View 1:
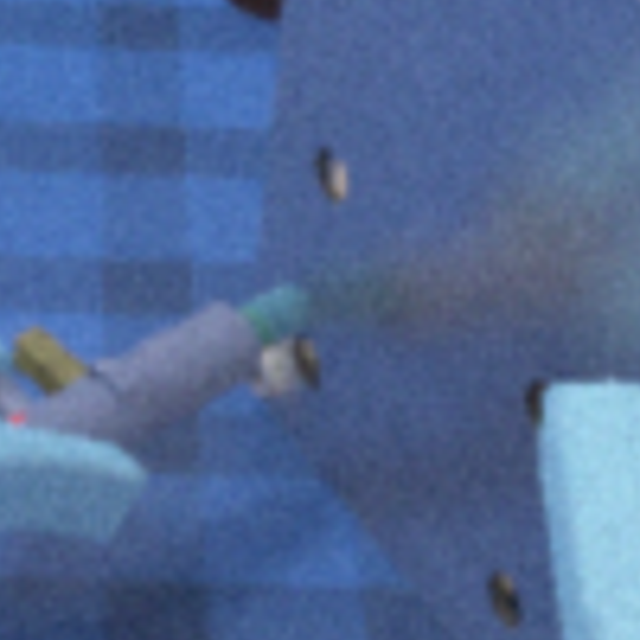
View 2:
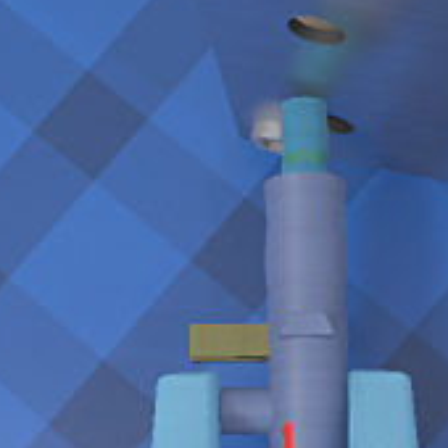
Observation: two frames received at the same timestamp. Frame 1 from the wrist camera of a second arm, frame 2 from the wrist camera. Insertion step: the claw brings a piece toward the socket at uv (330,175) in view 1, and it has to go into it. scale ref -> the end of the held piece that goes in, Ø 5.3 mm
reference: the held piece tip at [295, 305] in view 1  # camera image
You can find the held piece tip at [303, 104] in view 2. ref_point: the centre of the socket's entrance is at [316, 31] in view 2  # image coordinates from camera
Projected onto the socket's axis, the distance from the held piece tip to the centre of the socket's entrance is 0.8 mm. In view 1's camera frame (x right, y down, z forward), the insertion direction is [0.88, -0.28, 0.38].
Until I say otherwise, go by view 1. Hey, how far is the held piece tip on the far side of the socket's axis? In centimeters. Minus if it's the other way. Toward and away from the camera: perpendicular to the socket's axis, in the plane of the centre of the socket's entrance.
1.5
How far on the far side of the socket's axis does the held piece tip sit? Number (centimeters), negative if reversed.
1.5
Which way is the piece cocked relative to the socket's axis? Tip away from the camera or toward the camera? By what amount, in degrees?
away, 10 deg
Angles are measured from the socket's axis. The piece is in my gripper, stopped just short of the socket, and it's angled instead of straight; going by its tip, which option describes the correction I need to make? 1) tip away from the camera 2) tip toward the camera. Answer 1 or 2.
2
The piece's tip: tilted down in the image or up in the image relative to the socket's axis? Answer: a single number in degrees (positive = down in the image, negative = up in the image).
-11
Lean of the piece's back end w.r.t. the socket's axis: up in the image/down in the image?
down
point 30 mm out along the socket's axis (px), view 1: [73, 246]
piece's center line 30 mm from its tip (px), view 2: [307, 360]
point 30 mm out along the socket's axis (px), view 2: [243, 310]
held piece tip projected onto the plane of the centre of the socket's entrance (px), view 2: [305, 98]
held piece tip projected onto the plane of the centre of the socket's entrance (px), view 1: [301, 303]
